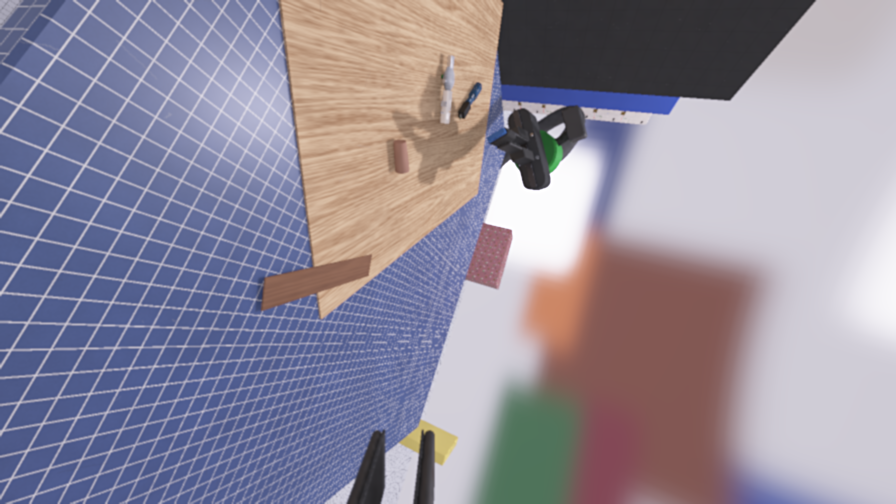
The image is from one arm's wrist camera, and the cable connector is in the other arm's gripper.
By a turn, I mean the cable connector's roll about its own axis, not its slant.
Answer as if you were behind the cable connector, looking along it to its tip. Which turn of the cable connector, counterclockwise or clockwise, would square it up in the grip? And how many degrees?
counterclockwise, 8°
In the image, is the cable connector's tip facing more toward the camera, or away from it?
toward
